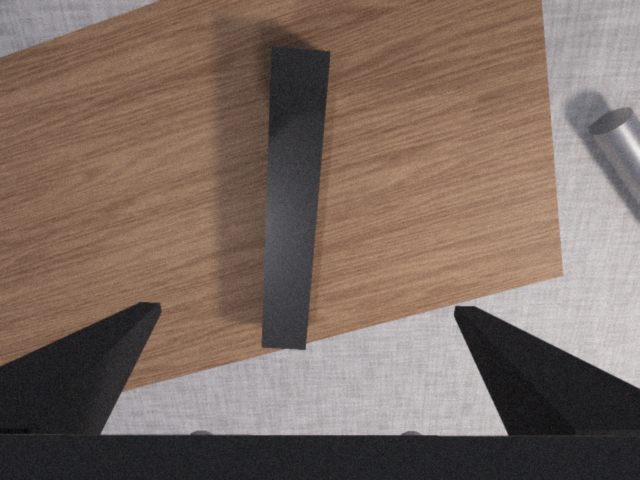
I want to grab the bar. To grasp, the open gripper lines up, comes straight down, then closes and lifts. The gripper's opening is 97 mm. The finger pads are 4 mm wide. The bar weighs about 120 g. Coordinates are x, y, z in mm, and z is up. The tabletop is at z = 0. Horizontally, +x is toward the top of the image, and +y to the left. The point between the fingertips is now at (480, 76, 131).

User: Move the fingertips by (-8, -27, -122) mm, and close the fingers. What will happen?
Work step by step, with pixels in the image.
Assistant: Open fingertips: (277, 215) and (430, 217)
Their height above the table: 9 mm
Way in: a finger hits the bar at (274, 226).
Answer: A finger hits the bar on the way in.
